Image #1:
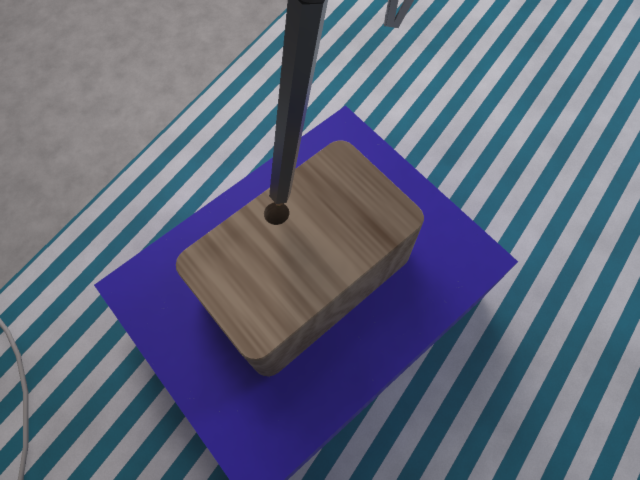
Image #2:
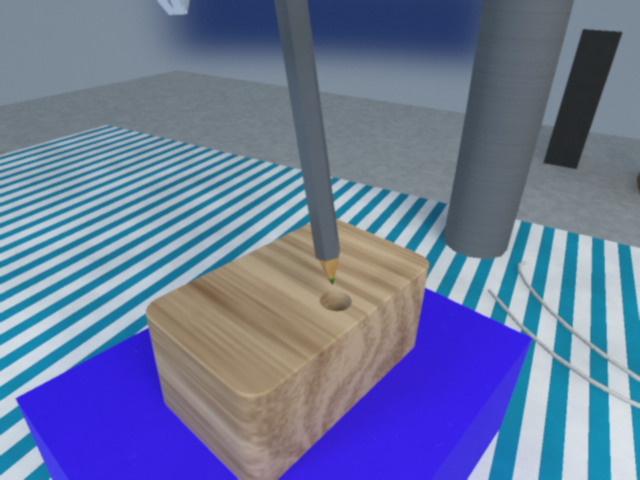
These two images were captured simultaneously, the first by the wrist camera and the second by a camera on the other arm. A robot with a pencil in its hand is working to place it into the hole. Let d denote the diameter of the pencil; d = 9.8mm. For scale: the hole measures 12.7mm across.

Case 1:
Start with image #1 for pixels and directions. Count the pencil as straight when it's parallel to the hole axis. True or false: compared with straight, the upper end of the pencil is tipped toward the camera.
True
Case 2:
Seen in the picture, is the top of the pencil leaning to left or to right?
right
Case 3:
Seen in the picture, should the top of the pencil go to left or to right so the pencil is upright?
left
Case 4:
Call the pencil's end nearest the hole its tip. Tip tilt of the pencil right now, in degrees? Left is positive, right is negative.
+8°
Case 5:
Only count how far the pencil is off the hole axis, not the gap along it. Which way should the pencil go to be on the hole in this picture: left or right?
left
